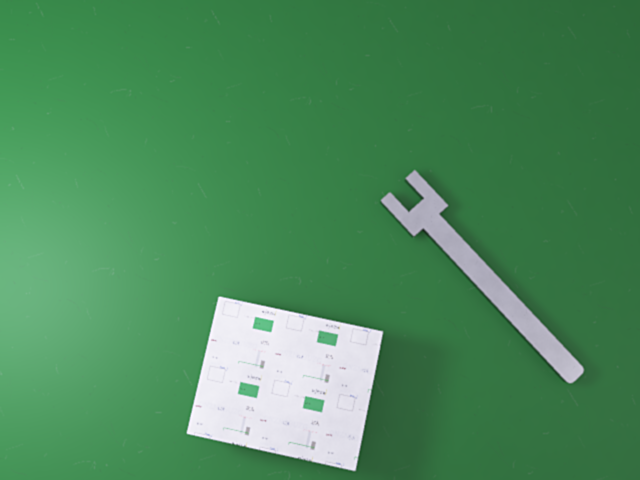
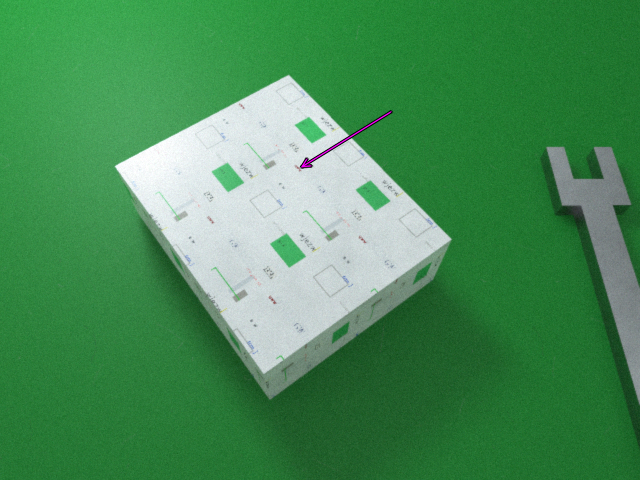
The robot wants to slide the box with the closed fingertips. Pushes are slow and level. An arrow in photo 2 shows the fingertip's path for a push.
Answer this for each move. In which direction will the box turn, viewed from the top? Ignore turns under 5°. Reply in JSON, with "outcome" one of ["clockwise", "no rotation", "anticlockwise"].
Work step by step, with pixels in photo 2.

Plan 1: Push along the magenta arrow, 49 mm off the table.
Center of mass: [280, 225]
Path: [391, 111] to [302, 166]
Looking along the push, its line passes 16 mm right of the center of mass.
Pushing on the right turns it counterclockwise.
Answer: {"outcome": "anticlockwise"}
